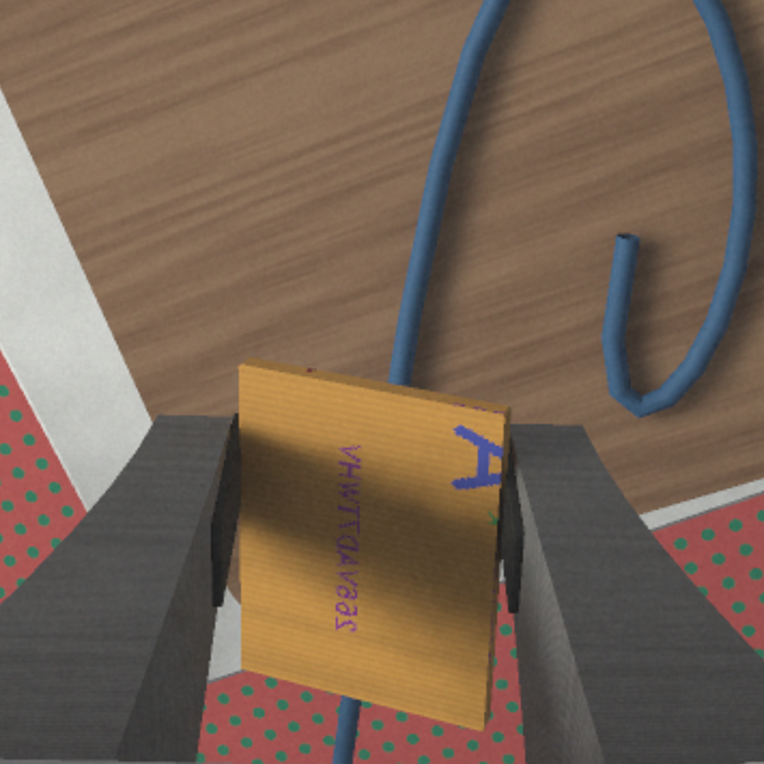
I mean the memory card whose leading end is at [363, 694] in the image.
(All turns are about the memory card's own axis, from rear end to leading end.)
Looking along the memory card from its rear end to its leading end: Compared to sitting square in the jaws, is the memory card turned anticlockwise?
No
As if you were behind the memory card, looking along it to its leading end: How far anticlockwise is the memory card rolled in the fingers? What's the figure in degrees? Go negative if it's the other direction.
-20
